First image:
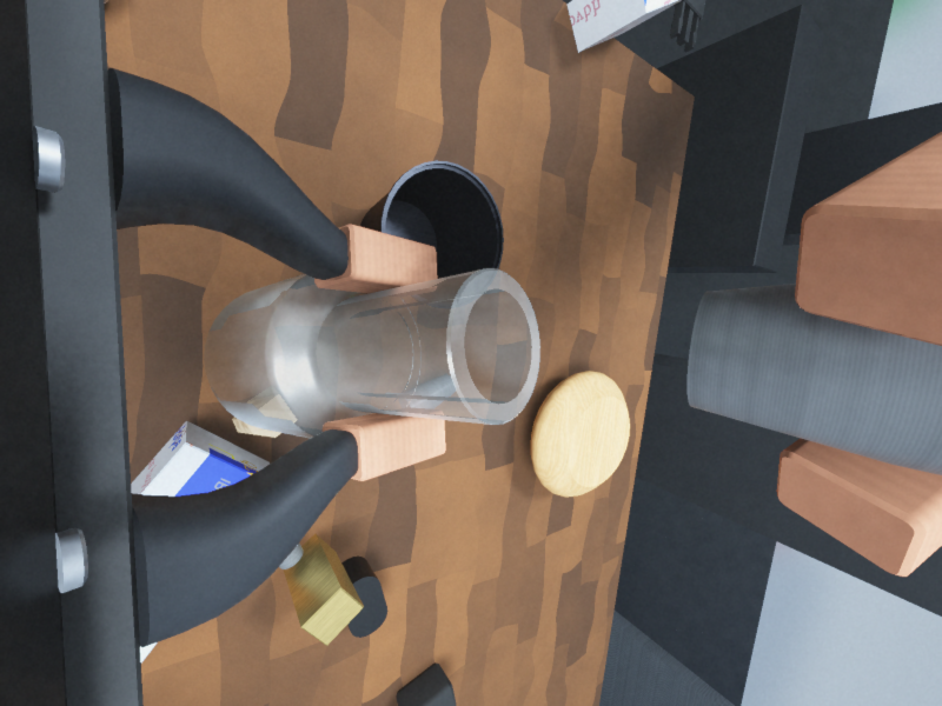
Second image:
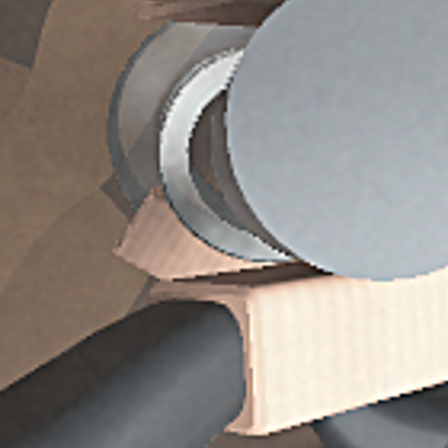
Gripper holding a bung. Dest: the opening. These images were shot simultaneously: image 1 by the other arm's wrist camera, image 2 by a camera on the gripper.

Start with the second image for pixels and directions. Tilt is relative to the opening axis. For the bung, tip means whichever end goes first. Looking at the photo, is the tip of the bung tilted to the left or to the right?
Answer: To the left.
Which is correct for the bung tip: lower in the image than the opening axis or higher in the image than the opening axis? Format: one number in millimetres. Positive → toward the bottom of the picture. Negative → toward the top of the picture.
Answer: -2
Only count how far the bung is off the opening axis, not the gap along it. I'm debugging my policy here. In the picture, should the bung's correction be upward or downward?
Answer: Downward
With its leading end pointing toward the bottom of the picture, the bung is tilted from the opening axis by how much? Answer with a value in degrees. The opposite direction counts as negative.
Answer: 8
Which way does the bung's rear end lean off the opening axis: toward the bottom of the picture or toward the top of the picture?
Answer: up
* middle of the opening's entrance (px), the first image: (502, 346)
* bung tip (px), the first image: (700, 349)
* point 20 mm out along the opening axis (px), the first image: (638, 339)
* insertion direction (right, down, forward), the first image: [-0.77, 0.03, 0.64]
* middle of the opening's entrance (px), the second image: (272, 155)
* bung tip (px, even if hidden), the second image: (298, 158)
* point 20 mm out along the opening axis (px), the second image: (291, 172)
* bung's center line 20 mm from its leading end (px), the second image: (345, 140)
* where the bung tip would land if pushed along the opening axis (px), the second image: (272, 137)
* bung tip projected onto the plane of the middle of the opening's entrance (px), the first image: (506, 356)
